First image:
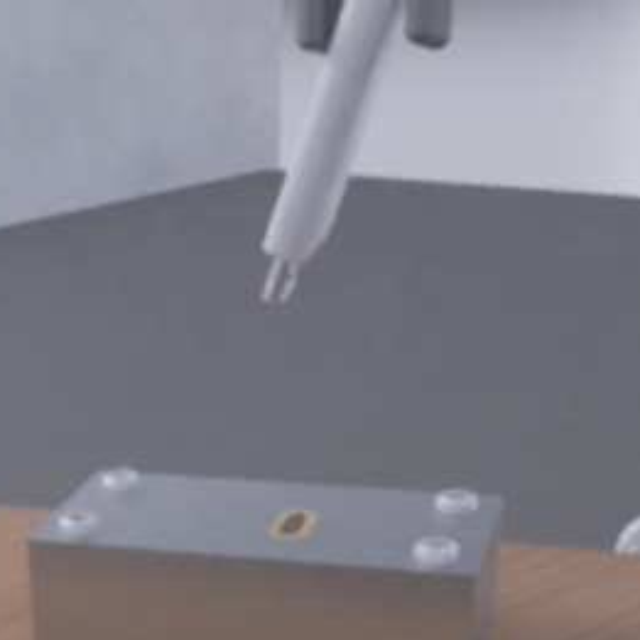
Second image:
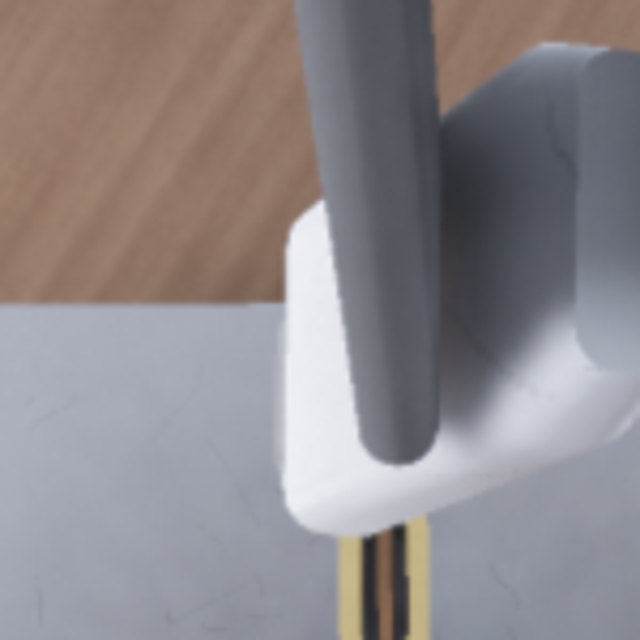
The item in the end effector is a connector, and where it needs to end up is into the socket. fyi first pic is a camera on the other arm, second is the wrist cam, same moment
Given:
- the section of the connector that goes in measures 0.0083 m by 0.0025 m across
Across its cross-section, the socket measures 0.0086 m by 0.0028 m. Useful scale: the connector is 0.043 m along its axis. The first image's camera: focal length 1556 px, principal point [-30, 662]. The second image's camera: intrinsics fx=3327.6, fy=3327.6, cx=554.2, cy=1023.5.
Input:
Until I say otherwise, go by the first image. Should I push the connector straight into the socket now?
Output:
No. Tilt the connector's top 18 deg to the left and 10 deg away from the viewer, pivoting on its lower end. Move the connector 0.25 cm to the right and 0.34 cm toward the viewer. Then slide it straight in.
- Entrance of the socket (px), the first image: [293, 523]
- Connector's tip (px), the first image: [277, 293]
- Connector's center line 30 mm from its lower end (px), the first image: [358, 60]
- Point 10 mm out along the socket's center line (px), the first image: [294, 452]
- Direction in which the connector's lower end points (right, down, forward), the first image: [-0.20, 0.77, 0.60]
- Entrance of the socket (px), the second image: [384, 582]
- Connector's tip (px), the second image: [298, 397]
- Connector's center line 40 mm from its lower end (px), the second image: [598, 230]
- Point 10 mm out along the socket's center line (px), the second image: [378, 544]
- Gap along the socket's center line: 3.04 cm
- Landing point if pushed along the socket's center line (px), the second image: [329, 536]
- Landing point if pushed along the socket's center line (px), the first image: [275, 515]

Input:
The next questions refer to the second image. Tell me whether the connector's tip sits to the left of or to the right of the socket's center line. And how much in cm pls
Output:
Left, 0.32 cm

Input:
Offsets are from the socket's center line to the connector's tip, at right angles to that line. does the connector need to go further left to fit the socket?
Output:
no
